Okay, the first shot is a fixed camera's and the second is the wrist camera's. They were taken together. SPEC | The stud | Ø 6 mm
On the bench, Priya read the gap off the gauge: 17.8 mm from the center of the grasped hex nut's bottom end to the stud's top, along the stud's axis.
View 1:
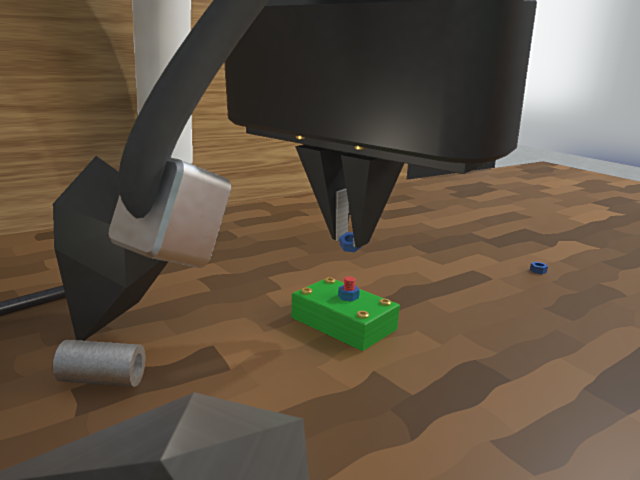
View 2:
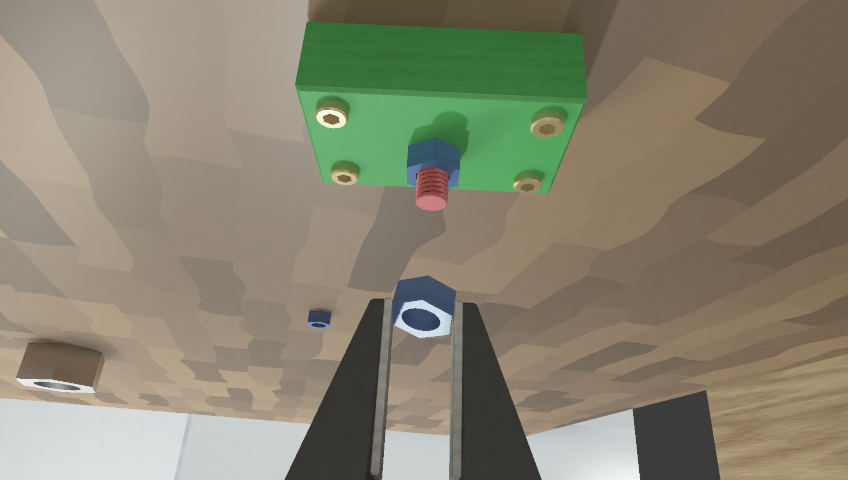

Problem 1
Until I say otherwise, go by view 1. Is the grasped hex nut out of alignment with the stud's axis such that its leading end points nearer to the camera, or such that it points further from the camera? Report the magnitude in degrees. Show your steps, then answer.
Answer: If it were straight, the grasped hex nut would be seen about 70° from end-on
It's seen about 52° from end-on
Its rear end leans 70 - 52 = 18° nearer to the camera, so its leading end points further from the camera
Answer: further, 18°

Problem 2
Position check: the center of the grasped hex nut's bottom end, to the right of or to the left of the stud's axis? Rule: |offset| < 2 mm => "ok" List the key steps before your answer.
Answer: Leading end at (350, 246), stud at (349, 278)
Gap along the axis ≈ 17.8 mm
Pushed straight on, it lands at (348, 279)
Its miss has a component of 1.3 px to the left
Scale that way ≈ 1.96 px/mm
Offset = 1.3 / 1.96 = 0.7 mm
Answer: ok
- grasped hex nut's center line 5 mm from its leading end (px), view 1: (350, 238)
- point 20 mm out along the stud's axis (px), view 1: (352, 241)
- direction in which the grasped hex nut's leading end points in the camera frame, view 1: [0.02, 0.80, 0.60]
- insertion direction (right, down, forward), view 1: [-0.04, 0.94, 0.34]
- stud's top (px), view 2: (431, 203)
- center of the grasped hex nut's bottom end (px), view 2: (426, 294)
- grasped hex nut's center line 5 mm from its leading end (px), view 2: (420, 319)
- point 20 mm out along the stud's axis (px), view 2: (426, 309)
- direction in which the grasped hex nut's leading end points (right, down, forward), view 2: [0.19, -0.74, 0.65]
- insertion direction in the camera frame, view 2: [0.05, -0.90, 0.43]
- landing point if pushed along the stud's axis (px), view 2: (431, 200)

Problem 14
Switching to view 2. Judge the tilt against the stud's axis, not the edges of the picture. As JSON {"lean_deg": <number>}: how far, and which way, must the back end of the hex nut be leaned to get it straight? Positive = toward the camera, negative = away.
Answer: {"lean_deg": -15}
